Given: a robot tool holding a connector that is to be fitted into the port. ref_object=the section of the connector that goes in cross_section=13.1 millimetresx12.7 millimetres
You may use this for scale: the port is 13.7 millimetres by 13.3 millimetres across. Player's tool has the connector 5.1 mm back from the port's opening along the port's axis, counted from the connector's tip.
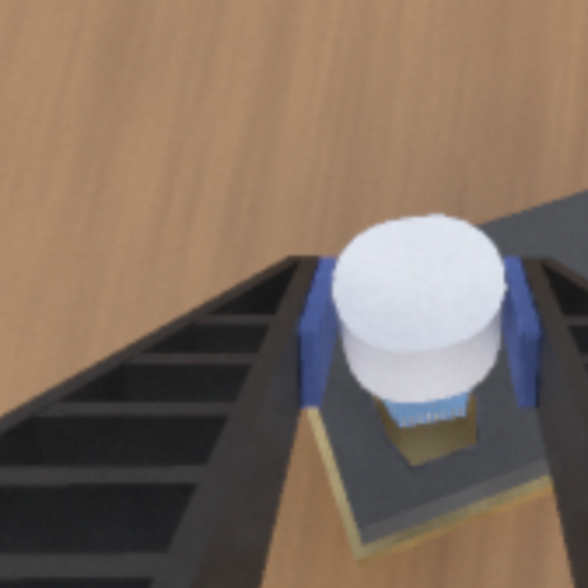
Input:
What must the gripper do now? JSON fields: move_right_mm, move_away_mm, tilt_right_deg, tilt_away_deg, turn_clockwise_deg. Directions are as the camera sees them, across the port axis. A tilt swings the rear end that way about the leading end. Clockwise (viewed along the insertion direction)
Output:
{"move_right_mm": 0.9, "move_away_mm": -3.2, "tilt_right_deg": 2, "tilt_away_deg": -3, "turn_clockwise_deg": -10}
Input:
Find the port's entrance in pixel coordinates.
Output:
[429, 411]
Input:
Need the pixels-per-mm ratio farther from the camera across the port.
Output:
6.8
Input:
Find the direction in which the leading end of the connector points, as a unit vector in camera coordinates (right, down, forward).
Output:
[-0.02, 0.47, 0.88]
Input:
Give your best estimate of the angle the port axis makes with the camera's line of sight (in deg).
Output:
15
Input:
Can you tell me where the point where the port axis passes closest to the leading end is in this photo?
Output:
[430, 401]
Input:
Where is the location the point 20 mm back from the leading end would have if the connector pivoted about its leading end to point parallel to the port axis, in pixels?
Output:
[427, 331]
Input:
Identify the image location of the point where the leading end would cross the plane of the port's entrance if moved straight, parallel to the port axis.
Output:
[424, 389]
